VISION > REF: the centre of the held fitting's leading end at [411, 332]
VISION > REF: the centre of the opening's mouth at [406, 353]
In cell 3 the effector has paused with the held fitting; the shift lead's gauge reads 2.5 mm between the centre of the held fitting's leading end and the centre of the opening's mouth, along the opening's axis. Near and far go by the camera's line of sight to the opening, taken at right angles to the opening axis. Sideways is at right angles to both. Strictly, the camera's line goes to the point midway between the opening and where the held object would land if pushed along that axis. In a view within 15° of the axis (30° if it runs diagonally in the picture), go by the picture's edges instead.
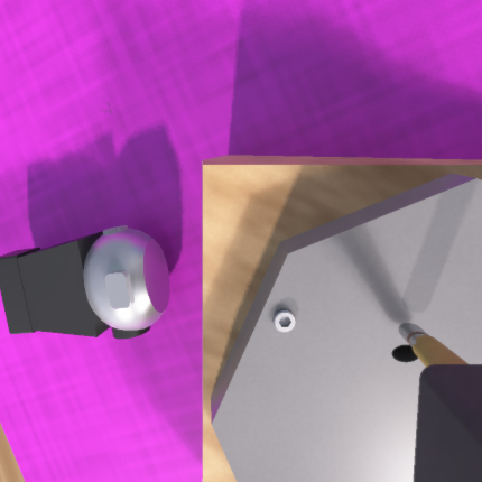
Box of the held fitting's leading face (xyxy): [398, 322, 424, 342]
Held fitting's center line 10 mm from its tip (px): [435, 356]
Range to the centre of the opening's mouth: 11.0 cm
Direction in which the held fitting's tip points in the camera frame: [0.00, -0.14, 0.99]
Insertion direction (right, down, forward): [0.00, -0.14, 0.99]
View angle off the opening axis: 32.1°
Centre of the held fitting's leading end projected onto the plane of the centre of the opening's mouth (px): [406, 327]
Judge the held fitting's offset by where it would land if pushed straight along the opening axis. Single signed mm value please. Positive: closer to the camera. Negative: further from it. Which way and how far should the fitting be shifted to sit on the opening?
-4.1
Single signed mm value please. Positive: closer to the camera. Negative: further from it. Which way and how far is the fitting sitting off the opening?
4.1
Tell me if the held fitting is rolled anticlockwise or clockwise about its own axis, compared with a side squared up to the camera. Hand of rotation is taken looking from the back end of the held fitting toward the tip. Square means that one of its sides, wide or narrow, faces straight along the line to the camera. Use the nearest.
Anticlockwise
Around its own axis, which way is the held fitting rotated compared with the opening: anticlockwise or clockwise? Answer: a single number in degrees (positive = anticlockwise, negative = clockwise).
-26.0
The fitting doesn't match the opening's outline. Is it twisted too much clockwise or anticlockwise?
clockwise
